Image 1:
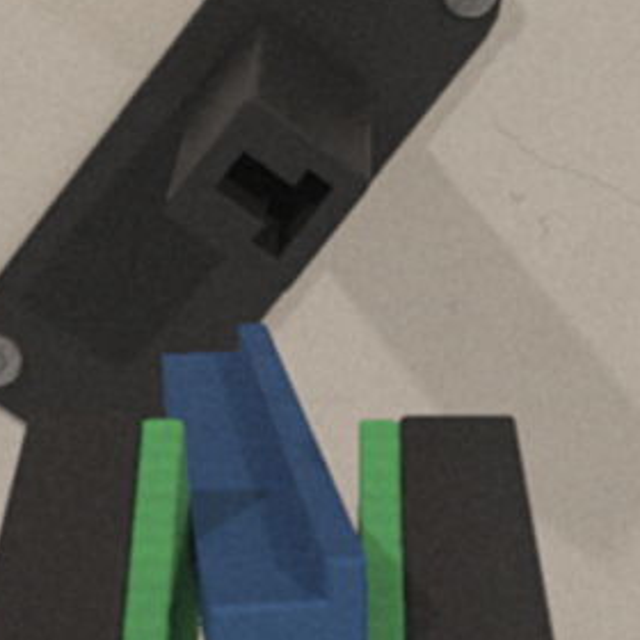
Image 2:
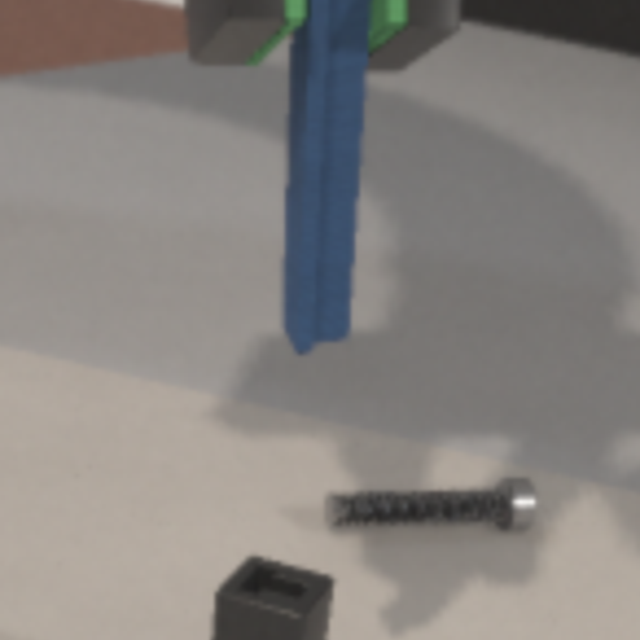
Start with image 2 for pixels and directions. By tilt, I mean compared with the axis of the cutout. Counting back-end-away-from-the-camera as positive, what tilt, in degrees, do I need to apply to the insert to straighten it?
12 degrees
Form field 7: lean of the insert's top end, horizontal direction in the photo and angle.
Left, 4°
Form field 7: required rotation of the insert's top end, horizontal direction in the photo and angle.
Right, 4°
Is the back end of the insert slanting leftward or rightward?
It slants leftward.
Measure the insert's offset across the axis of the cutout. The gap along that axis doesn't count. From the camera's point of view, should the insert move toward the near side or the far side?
Toward the near side.
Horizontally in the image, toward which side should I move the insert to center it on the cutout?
The left.
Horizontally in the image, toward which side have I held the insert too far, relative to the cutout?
The right.
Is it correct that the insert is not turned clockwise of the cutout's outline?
Yes
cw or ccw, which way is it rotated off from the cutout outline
ccw
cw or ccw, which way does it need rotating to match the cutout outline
cw
